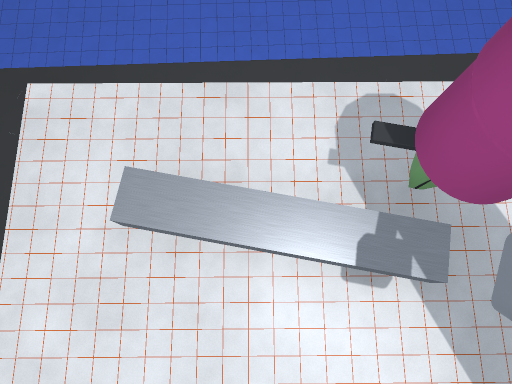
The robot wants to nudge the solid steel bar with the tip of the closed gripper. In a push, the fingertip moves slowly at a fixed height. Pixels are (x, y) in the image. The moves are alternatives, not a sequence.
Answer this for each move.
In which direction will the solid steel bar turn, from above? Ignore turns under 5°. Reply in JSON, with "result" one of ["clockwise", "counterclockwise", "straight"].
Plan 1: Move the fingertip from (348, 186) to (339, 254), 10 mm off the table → {"result": "clockwise"}
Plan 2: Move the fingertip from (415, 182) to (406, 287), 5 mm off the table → {"result": "clockwise"}
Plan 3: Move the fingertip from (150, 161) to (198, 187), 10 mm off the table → {"result": "straight"}
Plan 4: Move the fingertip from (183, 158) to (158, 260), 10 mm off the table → {"result": "counterclockwise"}
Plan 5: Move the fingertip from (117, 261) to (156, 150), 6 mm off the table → {"result": "clockwise"}
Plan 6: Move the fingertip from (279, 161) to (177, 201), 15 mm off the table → {"result": "counterclockwise"}
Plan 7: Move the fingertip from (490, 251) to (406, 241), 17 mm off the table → {"result": "straight"}
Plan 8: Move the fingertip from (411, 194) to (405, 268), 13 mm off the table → {"result": "clockwise"}
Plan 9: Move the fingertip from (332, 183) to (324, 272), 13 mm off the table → {"result": "clockwise"}
